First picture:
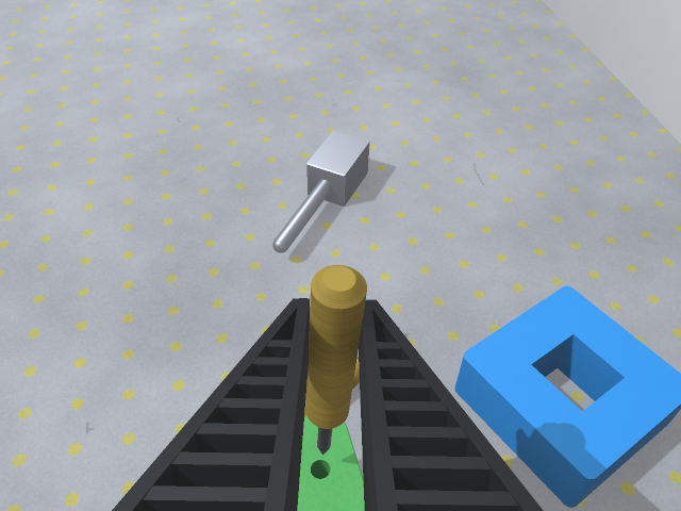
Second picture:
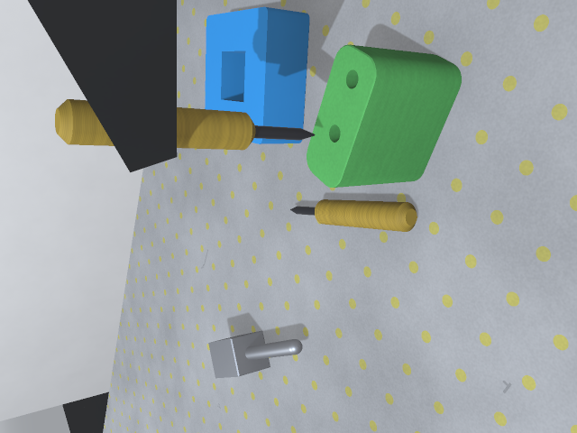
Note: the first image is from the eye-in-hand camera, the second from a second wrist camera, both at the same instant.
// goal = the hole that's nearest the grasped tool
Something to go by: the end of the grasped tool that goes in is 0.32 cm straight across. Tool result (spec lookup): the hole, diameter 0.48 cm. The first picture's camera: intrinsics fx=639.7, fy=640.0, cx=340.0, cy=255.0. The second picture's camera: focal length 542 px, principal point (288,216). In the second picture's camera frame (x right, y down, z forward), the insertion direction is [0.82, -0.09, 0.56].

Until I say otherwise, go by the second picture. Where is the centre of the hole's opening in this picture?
(334,133)

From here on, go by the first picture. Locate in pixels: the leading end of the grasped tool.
(323,453)

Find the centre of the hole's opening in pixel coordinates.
(320,469)

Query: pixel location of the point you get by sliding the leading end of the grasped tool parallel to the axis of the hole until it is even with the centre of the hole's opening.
(323,465)

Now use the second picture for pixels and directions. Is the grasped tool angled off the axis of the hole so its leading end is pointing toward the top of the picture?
no

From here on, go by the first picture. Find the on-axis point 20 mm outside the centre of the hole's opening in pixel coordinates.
(320,428)

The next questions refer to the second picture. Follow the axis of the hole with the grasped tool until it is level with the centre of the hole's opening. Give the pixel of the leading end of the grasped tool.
(332,134)

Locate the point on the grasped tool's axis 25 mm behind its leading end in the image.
(231,130)

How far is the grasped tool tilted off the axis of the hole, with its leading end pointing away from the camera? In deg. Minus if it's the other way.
-1

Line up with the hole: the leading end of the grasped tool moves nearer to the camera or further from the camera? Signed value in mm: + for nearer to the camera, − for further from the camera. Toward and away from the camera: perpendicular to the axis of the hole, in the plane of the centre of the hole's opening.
+1.1

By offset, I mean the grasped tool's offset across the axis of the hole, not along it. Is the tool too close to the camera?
No.

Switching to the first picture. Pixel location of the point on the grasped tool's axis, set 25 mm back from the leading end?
(328,401)

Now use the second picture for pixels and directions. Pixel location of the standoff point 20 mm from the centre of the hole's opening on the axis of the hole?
(273,134)

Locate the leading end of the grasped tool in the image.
(314,134)
